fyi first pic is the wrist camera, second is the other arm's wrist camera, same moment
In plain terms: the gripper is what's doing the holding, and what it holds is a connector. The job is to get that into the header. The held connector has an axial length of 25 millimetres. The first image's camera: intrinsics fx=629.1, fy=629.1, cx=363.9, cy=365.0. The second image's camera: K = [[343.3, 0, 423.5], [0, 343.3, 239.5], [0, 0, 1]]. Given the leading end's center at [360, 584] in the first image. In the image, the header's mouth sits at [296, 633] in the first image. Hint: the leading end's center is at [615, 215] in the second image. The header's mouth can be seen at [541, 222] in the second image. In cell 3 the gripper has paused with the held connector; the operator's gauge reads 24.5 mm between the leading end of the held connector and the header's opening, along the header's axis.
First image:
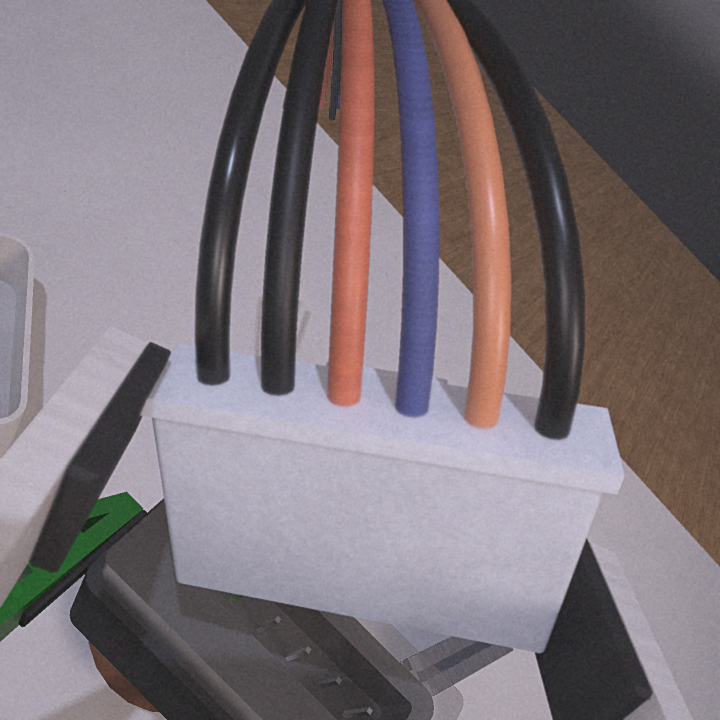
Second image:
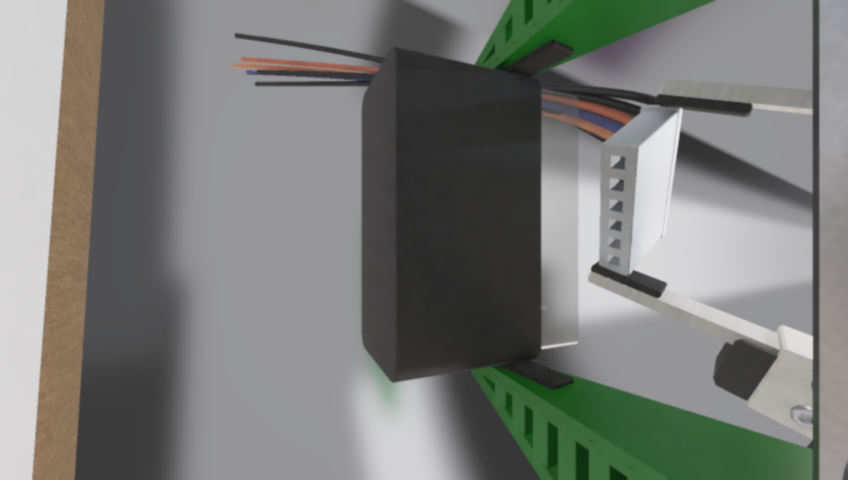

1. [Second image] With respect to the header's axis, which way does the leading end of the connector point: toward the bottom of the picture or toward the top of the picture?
Down
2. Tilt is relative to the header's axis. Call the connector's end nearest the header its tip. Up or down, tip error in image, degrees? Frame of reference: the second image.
Down 30.6°
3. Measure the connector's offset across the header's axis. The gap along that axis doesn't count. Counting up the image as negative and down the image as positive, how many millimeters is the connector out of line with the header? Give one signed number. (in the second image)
-2 mm
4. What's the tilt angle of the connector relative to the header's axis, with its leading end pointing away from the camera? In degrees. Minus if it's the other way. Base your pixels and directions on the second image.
-11.7
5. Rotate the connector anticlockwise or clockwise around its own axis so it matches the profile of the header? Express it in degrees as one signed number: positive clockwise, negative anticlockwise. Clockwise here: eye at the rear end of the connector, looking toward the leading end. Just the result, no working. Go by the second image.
20.8
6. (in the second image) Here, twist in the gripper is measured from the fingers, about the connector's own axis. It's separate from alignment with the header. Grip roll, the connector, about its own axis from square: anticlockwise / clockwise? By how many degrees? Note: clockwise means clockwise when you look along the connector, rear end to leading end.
7.8° clockwise
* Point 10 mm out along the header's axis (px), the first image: [324, 620]
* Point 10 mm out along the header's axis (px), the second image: [573, 223]
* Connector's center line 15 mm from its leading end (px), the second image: [640, 189]
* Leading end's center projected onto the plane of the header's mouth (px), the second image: [541, 212]
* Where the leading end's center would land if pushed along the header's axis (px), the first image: [284, 622]
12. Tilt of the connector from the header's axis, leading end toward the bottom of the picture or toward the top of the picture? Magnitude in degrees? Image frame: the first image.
31.7° down
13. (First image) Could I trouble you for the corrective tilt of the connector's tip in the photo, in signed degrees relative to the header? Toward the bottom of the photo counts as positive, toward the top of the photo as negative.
-31.7°
